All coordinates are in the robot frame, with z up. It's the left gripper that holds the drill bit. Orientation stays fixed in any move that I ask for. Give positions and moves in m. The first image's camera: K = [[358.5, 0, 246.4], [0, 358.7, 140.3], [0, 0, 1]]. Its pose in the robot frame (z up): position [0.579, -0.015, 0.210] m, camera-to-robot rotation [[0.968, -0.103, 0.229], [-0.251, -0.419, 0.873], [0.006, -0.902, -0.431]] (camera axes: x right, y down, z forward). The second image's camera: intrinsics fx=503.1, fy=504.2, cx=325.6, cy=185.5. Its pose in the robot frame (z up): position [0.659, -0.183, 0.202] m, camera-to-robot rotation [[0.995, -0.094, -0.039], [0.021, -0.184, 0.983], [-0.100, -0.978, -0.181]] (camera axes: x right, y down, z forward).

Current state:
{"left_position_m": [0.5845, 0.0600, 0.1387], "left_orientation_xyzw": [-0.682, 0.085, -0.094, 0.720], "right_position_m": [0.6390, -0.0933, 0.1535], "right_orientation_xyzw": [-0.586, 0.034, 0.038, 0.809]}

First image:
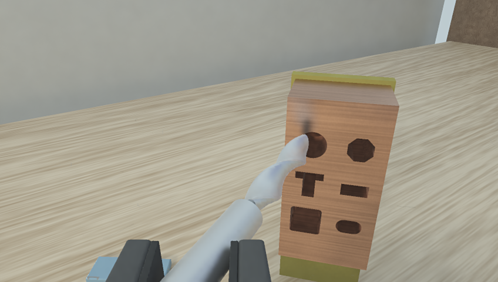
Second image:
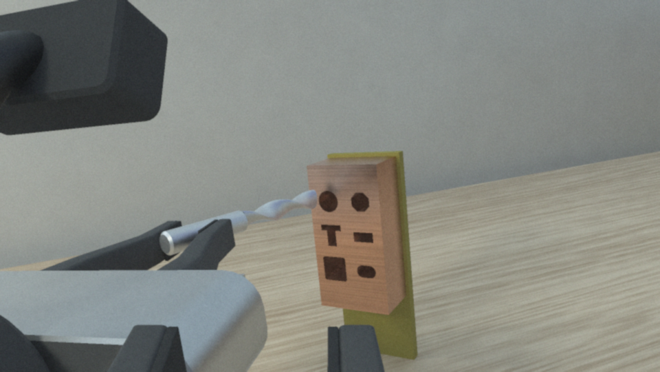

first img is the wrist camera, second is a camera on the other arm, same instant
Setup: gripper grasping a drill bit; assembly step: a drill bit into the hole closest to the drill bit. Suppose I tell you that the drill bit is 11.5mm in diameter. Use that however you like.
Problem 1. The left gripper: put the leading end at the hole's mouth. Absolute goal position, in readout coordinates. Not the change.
[0.5926, 0.0670, 0.1347]

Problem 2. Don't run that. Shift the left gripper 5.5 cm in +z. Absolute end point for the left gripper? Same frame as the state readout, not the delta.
[0.5845, 0.0600, 0.1937]
